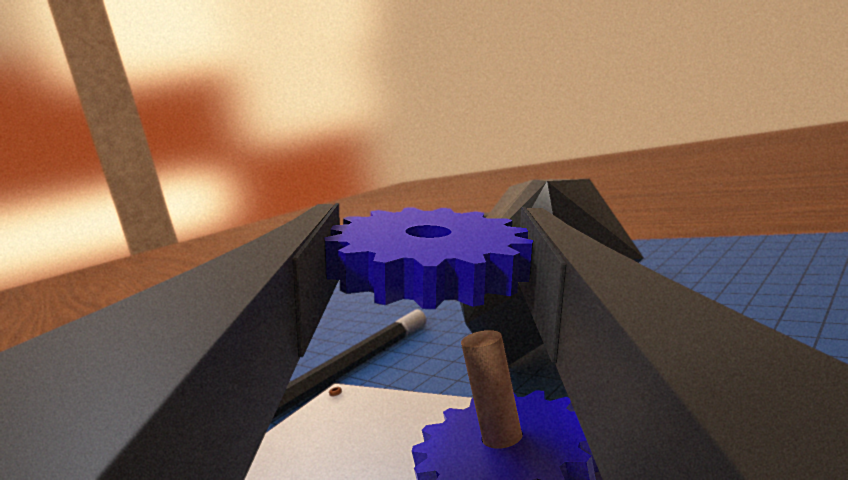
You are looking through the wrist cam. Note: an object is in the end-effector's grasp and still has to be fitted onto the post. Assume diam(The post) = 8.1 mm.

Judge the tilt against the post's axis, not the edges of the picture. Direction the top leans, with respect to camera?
Toward the camera.
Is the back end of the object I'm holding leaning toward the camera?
Yes.
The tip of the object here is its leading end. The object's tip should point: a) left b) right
b
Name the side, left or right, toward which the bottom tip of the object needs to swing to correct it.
right
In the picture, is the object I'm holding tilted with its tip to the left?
Yes
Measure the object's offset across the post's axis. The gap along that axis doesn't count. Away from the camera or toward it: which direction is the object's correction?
Away from the camera.
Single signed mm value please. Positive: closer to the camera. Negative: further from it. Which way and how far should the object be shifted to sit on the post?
-2
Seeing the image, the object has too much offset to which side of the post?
The left
